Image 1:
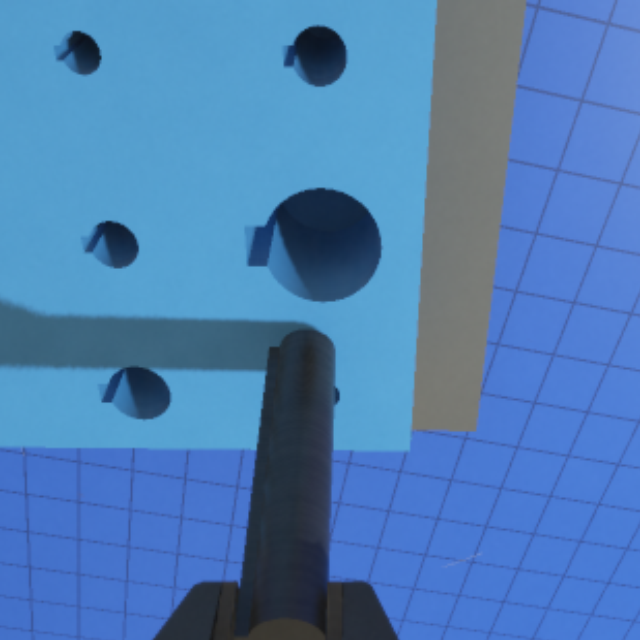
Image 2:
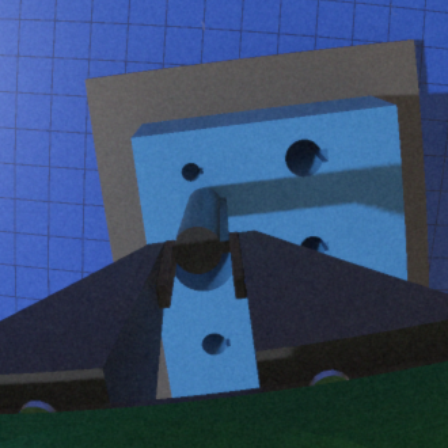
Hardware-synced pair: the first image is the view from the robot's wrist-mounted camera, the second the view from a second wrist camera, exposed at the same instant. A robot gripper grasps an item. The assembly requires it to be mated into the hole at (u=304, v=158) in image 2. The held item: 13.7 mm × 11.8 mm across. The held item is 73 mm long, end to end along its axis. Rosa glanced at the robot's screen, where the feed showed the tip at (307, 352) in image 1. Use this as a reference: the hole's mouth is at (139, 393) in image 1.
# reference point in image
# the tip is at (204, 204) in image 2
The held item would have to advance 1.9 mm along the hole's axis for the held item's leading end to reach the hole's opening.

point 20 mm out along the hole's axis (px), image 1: (120, 447)
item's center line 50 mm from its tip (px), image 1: (295, 529)
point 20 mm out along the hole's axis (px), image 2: (312, 169)
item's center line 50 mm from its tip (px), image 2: (200, 231)
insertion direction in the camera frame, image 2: [0.01, -0.15, 0.99]
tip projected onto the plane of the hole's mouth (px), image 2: (204, 202)
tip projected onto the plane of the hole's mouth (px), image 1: (307, 348)

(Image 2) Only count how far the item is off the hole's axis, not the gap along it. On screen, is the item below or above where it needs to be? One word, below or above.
below

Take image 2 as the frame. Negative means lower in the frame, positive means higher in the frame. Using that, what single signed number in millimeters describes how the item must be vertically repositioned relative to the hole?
+16.0 mm

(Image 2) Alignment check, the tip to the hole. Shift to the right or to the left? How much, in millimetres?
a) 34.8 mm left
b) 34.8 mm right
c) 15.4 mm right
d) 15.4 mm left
b

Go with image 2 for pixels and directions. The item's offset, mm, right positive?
-34.8 mm

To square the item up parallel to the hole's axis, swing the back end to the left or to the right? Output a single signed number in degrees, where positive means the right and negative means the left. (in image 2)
0.8

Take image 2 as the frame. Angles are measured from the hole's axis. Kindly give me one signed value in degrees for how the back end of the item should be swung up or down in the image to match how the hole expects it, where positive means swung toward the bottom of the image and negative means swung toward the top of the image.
+5.7°

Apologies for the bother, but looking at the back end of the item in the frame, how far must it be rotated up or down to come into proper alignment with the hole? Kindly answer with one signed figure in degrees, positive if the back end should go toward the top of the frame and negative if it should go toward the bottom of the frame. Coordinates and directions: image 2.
-5.7°

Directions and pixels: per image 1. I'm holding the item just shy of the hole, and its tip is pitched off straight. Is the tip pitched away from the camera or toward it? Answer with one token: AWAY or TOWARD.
TOWARD

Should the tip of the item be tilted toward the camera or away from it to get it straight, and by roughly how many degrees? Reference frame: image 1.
Away from the camera, 5.5°
